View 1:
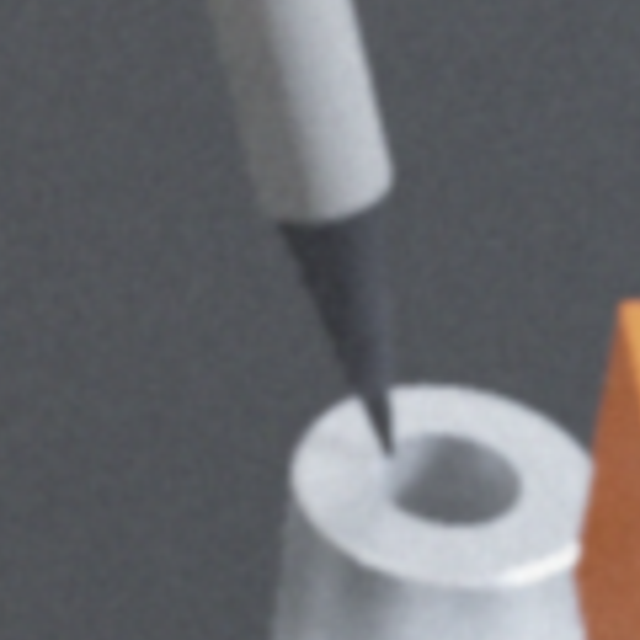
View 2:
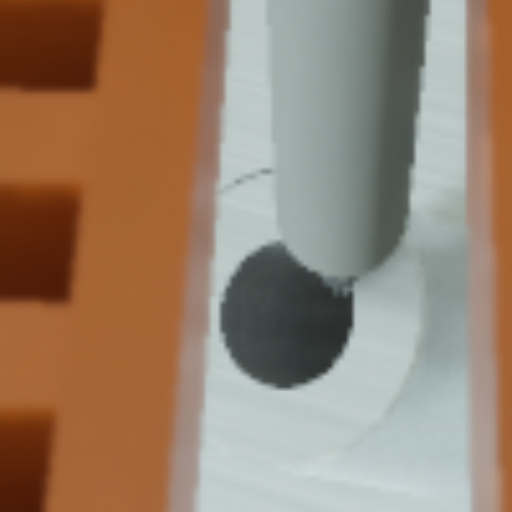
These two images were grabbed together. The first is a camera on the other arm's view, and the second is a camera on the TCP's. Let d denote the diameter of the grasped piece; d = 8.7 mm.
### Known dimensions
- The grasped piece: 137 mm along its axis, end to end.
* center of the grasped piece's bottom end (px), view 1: (389, 454)
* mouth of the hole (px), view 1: (448, 479)
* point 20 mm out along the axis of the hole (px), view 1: (483, 235)
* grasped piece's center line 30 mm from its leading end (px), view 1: (293, 61)
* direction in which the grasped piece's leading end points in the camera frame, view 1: [0.26, 0.88, 0.40]
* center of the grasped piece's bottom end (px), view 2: (339, 288)
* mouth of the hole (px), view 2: (286, 313)
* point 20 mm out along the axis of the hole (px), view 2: (192, 282)
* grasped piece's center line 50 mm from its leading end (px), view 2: (346, 67)
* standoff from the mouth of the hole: 0 mm
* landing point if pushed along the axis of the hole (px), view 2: (341, 289)
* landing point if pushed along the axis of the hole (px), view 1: (388, 457)

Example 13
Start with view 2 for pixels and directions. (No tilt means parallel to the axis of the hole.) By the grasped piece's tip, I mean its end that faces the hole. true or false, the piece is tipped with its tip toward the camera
false

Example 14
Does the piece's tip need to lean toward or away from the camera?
It needs to lean toward the camera.

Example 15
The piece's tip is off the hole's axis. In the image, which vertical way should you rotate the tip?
Up

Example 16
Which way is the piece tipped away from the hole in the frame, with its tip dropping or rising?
dropping

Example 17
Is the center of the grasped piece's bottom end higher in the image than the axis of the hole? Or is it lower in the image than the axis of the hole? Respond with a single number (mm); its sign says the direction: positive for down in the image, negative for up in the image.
-3

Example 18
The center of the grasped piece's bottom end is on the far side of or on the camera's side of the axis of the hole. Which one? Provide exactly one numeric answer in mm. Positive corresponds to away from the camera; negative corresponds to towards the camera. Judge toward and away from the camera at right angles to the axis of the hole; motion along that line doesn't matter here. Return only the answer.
-3
